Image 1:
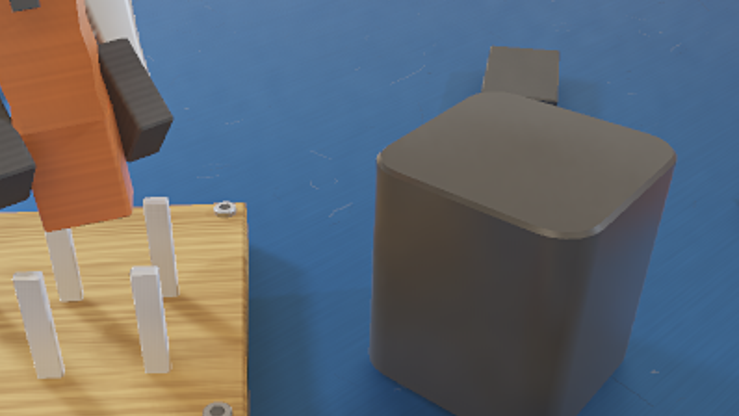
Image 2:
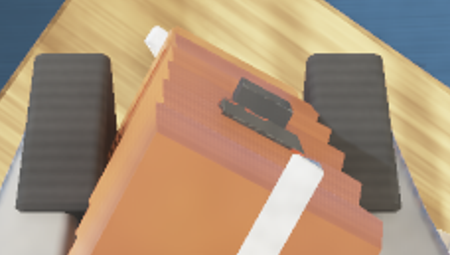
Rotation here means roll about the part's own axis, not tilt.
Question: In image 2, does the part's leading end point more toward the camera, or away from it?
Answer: Away
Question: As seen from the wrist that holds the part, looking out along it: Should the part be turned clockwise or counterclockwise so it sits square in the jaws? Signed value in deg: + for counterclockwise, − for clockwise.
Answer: 28
